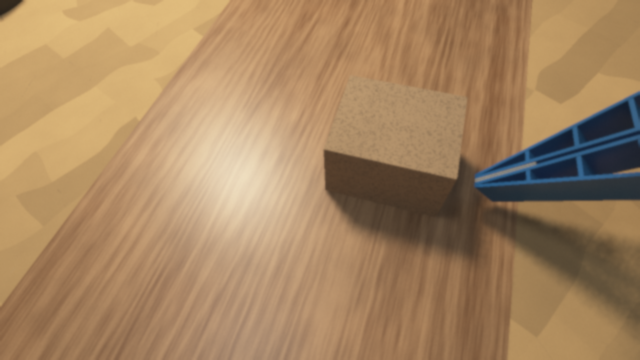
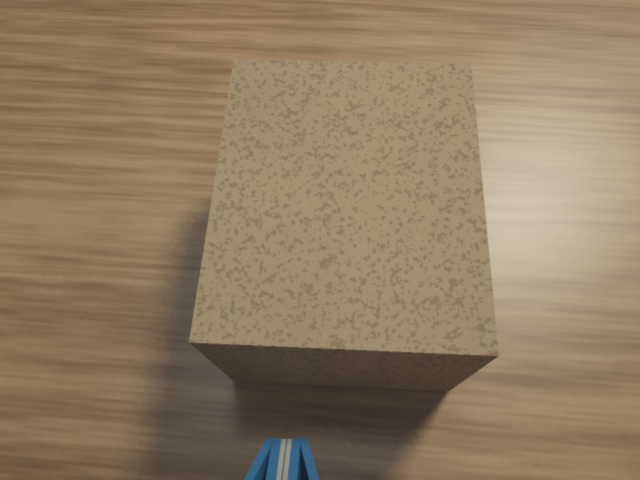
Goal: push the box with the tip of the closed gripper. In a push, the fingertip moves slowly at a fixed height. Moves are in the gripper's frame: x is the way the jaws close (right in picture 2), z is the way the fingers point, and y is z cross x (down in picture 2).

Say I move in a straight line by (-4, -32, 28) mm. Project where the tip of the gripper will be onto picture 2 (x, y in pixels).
(276, 282)

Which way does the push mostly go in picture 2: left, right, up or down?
up

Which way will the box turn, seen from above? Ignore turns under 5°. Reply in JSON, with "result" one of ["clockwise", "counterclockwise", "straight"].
{"result": "clockwise"}
